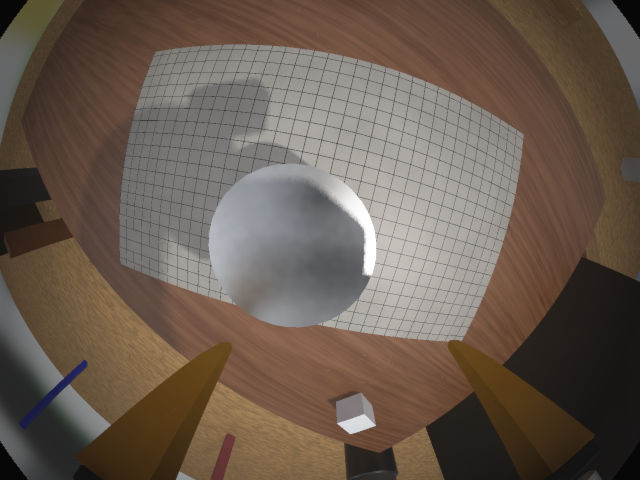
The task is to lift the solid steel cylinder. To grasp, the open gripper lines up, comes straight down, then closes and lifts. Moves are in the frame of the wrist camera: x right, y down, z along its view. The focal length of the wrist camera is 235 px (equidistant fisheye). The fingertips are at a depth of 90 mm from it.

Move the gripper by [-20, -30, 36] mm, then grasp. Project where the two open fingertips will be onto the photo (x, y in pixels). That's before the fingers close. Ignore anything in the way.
[218, 267] and [389, 270]

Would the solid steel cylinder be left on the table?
Yes
